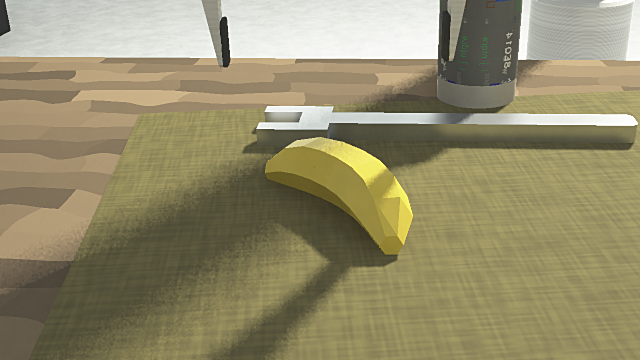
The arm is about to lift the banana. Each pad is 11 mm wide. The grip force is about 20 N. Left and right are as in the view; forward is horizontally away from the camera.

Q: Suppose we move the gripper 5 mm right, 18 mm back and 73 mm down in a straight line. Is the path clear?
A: No
